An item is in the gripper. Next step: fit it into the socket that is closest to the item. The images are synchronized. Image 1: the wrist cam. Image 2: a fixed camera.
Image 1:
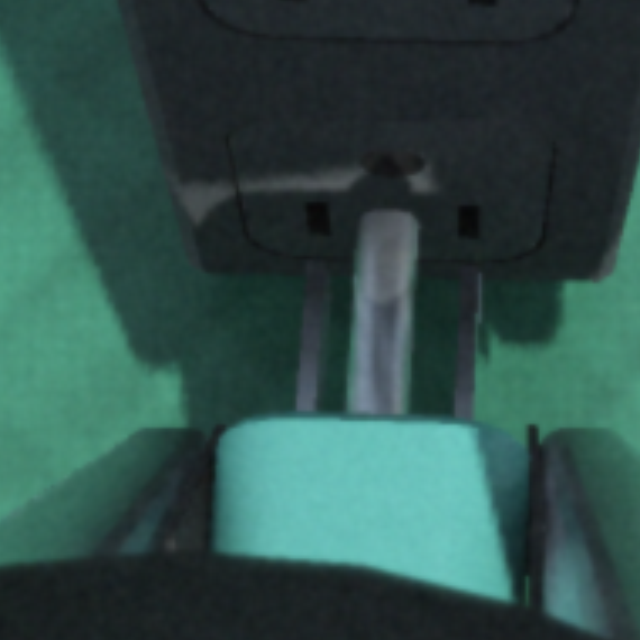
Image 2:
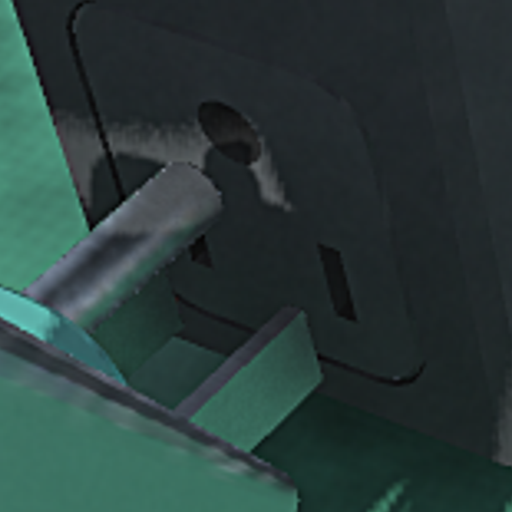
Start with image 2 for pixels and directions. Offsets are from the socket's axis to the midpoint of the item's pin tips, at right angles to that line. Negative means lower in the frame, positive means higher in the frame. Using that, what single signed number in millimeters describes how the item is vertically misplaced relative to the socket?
-1.3 mm

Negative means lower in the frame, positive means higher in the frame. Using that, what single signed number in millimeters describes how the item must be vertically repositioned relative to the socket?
+1.3 mm

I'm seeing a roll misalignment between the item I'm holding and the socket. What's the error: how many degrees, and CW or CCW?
2° CCW

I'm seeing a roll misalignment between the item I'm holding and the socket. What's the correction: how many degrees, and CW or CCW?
2° CW

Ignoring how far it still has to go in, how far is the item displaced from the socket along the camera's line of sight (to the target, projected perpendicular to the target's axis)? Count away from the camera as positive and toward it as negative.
+1.4 mm

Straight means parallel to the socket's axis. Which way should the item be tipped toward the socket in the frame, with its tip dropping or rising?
rising
